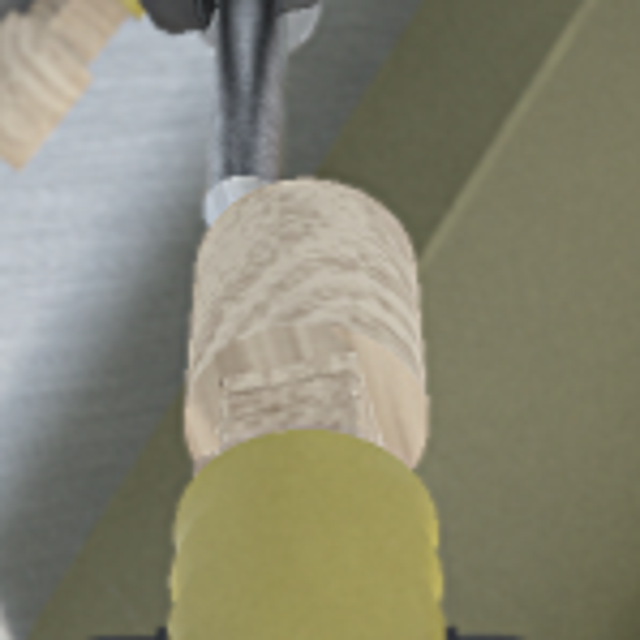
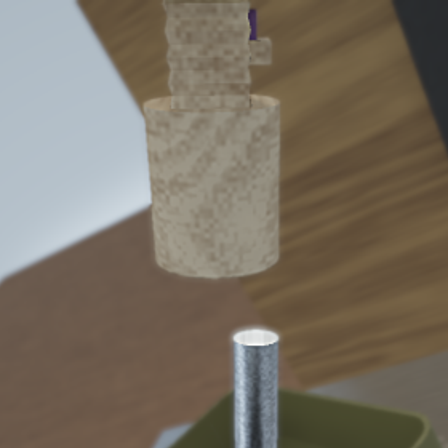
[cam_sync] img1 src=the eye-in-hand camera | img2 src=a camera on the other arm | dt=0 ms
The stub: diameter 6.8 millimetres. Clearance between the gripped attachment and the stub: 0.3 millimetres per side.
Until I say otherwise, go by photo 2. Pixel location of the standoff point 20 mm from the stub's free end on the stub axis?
(255, 197)
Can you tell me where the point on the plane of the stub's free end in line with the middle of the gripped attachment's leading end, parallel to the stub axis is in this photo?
(219, 339)
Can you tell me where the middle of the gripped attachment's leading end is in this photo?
(217, 259)
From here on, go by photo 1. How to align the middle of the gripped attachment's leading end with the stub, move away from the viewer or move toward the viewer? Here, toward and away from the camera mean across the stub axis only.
away
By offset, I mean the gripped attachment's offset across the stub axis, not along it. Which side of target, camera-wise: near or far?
Near.
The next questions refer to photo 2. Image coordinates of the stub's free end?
(255, 337)
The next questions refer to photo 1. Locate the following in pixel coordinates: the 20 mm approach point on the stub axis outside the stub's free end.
(238, 355)
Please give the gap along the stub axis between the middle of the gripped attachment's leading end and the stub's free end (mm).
12
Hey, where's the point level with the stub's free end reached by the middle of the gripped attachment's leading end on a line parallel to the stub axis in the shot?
(305, 191)
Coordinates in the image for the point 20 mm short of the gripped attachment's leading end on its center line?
(306, 425)
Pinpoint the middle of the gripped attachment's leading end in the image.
(306, 274)
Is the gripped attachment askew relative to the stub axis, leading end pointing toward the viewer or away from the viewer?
away
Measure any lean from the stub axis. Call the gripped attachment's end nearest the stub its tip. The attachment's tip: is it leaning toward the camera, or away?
away
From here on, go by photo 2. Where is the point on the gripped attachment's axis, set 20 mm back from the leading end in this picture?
(211, 102)
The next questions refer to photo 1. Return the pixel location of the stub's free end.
(244, 210)
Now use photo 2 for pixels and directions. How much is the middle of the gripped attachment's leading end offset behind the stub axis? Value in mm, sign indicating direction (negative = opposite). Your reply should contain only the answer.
-1
